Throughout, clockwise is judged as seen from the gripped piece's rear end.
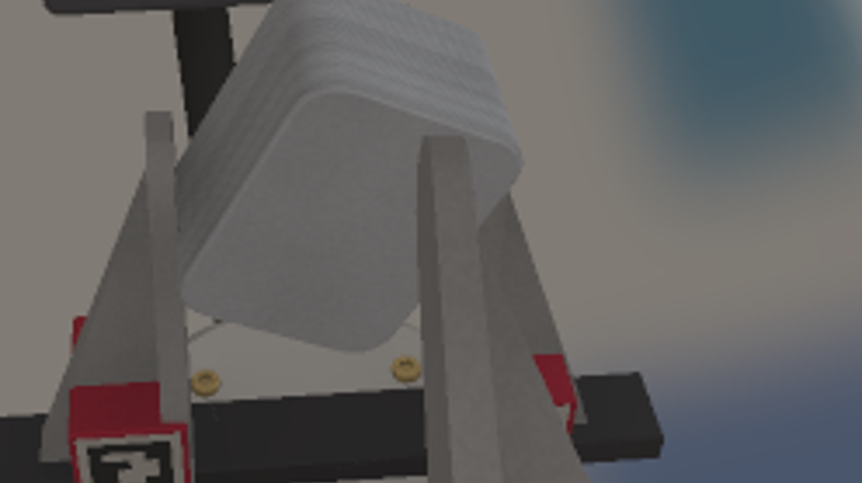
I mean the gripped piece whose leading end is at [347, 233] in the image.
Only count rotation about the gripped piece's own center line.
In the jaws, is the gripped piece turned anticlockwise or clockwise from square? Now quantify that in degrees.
27° anticlockwise
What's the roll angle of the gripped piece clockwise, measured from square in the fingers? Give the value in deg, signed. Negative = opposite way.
-27
